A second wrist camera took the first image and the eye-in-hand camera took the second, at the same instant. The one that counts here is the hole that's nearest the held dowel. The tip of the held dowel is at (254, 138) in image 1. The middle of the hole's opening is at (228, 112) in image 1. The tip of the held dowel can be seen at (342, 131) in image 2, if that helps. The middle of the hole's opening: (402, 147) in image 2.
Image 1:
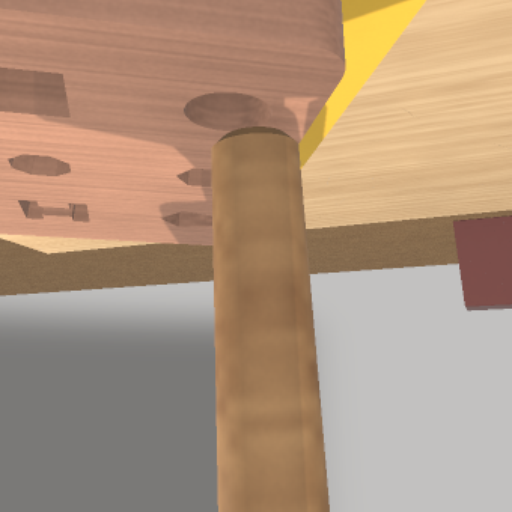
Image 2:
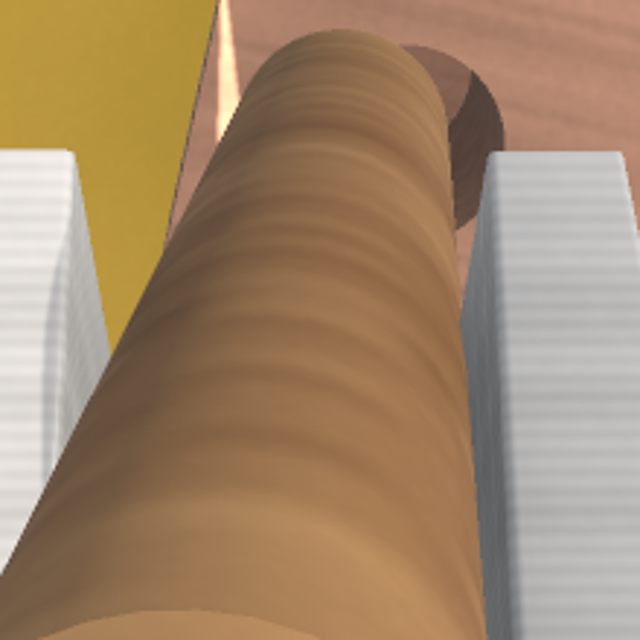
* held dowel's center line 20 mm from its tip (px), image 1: (261, 277)
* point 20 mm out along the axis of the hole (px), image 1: (223, 247)
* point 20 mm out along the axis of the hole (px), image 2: (421, 231)
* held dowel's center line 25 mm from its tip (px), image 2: (325, 217)
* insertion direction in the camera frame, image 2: [-0.03, -0.33, 0.94]
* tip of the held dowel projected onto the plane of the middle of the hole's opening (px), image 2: (340, 119)
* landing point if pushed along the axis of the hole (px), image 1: (254, 118)

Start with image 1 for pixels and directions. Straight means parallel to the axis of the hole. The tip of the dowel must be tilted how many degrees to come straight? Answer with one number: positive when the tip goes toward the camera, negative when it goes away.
-3°

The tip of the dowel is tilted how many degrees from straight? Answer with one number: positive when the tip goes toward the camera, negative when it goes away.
+3°

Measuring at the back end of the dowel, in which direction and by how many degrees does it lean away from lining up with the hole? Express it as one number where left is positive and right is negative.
-4°

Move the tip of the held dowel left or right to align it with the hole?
left

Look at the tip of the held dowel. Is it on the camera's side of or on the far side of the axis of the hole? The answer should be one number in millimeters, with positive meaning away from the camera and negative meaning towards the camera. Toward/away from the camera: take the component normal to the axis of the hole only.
1.5

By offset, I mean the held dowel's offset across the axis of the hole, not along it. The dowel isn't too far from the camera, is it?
Yes, it is.
